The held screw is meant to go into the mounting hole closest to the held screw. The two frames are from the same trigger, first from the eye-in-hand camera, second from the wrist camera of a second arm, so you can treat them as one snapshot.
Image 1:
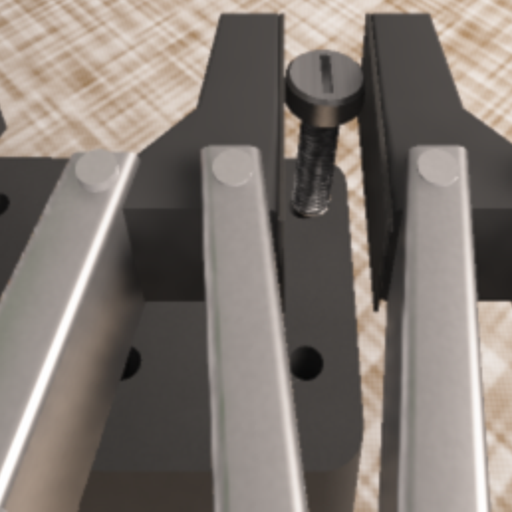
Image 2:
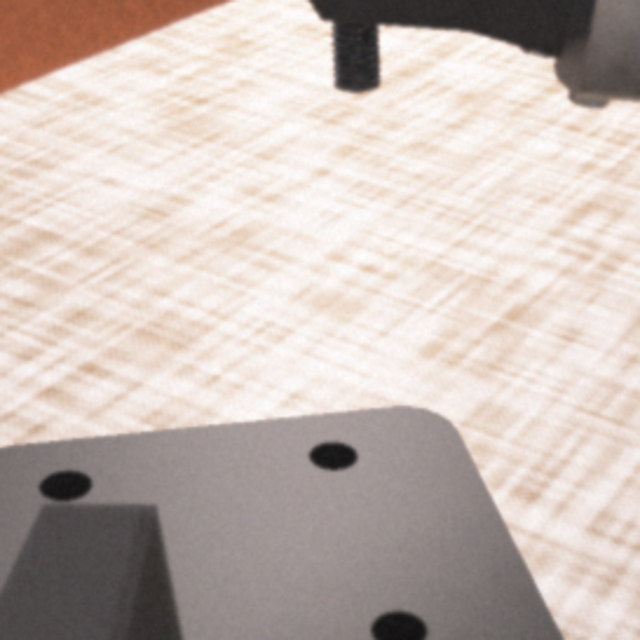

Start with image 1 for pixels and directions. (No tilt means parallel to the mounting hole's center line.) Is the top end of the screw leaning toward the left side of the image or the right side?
Right side

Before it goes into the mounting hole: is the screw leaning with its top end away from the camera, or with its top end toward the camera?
away

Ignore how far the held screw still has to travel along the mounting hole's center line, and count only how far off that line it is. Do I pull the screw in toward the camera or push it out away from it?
Push it out away from the camera, 1.2 mm.
